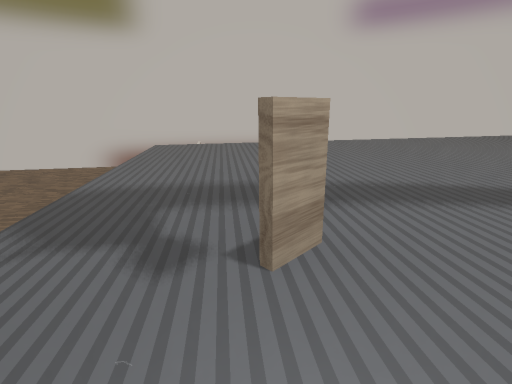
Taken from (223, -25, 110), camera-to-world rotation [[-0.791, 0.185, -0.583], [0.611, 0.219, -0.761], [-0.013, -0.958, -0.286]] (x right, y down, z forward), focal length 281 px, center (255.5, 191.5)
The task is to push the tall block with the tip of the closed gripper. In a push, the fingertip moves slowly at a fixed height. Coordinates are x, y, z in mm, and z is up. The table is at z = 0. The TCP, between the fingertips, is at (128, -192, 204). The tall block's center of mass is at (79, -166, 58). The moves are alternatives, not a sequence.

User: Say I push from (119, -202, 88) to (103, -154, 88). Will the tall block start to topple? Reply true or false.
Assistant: true

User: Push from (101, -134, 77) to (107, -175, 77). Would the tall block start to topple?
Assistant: Yes.
